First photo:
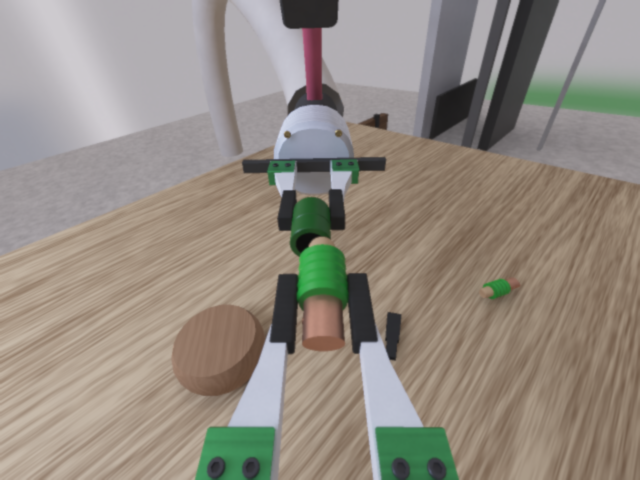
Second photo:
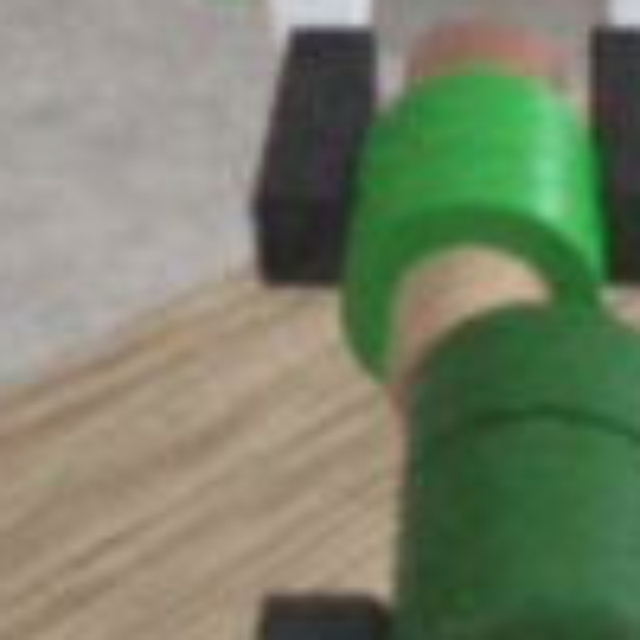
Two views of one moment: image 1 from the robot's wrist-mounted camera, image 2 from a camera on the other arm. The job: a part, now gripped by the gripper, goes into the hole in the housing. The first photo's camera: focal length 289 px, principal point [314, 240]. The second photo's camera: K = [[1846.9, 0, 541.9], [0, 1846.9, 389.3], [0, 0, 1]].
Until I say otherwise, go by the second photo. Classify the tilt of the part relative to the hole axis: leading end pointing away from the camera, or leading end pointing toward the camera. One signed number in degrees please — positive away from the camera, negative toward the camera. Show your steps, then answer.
Leading end at [467, 398]
30 mm back along its center line: [478, 169]
If it were straight, that would be at [478, 152]
The difference has a component of 17.4 px away from the camera
At about 10.16 px/mm, that's 17.4 / 10.16 = 1.7 mm
Its back end leans asin(1.7 / 30) = 3° that way, so its leading end points toward the camera
So: -3
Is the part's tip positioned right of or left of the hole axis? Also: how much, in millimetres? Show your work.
Leading end at [467, 398], hole at [542, 401]
Gap along the axis ≈ 0.4 mm
Pushed straight in, it lands at [467, 402]
Its miss has a component of 75.0 px left
Scale that way ≈ 14.5 px/mm
Offset = 75.0 / 14.5 = 5.2 mm
So: left, 5.2 mm
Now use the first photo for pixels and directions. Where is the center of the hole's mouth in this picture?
[310, 244]
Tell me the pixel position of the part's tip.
[322, 245]
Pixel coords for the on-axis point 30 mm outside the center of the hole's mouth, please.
[308, 296]
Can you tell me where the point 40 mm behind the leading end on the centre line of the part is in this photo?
[323, 324]
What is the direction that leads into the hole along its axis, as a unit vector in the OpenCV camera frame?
[0.01, -0.62, 0.79]
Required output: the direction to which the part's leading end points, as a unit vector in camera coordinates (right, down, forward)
[0.01, -0.66, 0.75]
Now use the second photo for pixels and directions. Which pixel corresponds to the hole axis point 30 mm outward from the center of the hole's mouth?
[542, 153]
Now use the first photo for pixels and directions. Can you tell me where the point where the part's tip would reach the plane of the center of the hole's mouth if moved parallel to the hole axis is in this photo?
[322, 244]
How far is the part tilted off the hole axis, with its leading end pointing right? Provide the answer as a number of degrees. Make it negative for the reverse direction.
0
